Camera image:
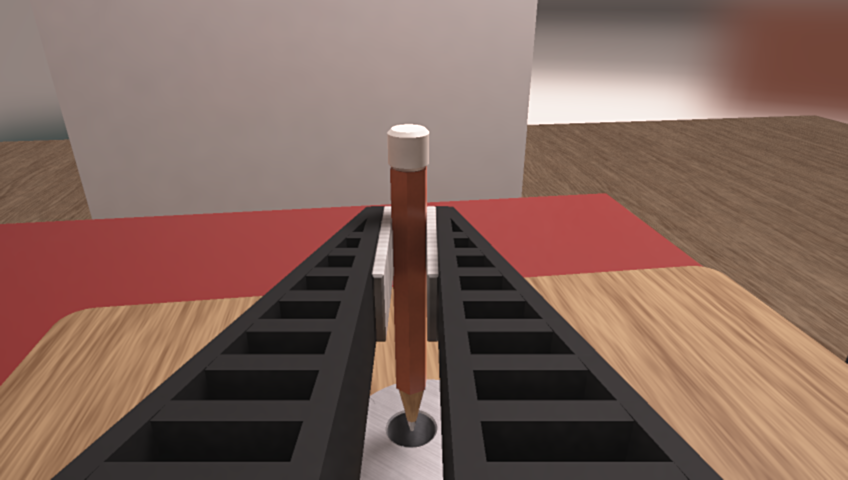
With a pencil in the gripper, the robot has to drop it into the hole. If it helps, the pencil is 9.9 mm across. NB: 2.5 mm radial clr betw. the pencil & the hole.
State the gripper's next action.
It's lined up and straight, so guide it straight in.
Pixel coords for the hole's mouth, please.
[411, 427]
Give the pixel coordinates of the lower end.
[412, 429]
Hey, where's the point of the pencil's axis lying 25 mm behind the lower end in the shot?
[411, 364]
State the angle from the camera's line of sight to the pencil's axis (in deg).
46°
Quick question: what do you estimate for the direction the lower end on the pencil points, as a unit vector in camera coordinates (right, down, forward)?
[0.00, 0.91, 0.42]
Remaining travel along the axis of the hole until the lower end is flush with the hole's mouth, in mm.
0 mm
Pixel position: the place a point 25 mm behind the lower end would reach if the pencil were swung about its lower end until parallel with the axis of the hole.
[411, 364]
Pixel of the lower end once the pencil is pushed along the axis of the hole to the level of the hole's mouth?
[412, 430]
